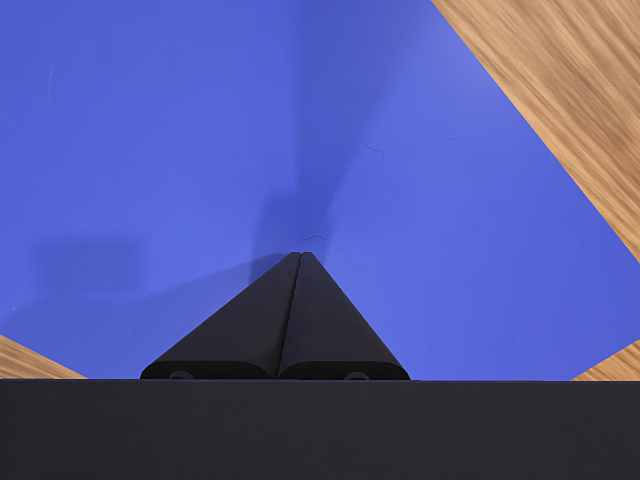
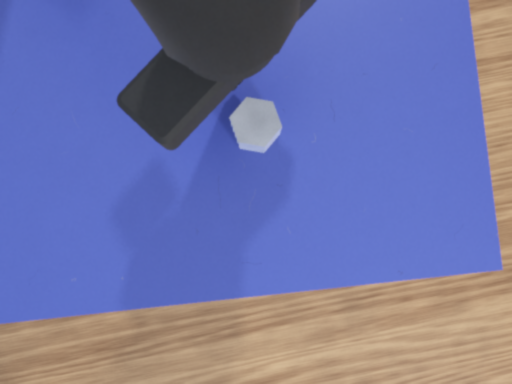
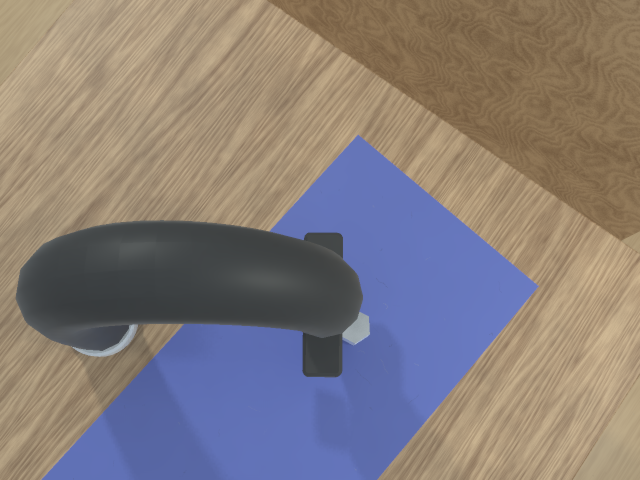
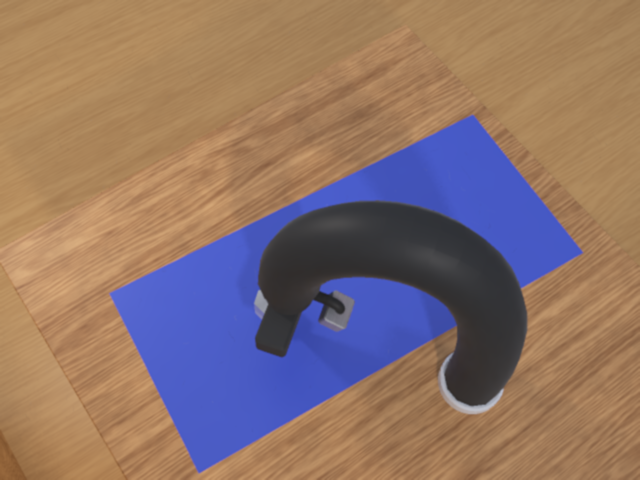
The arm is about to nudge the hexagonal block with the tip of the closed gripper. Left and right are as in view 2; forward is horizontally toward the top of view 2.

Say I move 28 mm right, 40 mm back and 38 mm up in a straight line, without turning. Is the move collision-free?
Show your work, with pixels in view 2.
Path of the gripper's tip: (234, 82) to (270, 123)
Height above the table: 13 mm to 50 mm
After 18 mm, a finger hits the hexagonal block at (246, 97).
Answer: No
